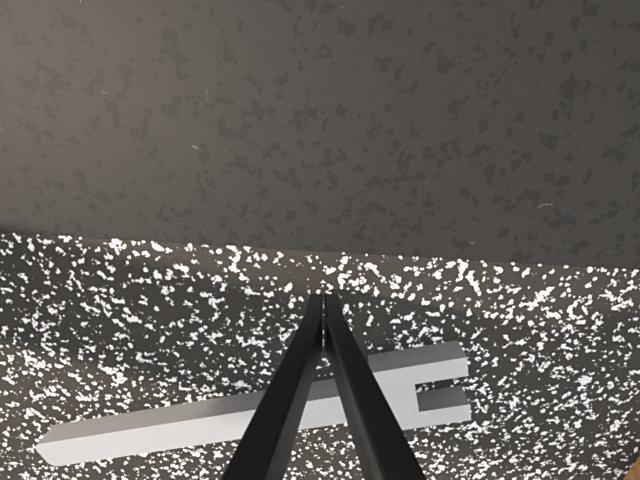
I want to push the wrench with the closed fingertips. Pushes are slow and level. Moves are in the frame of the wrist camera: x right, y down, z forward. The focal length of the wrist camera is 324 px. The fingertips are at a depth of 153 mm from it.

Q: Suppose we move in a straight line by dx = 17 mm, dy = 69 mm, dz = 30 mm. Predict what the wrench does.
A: It slides, and turns clockwise by about 15° (seen from above).

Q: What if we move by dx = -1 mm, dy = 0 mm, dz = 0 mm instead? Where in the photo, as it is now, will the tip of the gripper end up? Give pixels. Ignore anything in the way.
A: (320, 310)

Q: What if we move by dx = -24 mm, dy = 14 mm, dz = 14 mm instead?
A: (276, 331)

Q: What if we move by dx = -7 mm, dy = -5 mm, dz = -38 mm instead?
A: (304, 319)

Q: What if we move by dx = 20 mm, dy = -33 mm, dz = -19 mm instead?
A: (373, 240)

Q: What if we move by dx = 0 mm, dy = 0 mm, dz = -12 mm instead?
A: (322, 315)
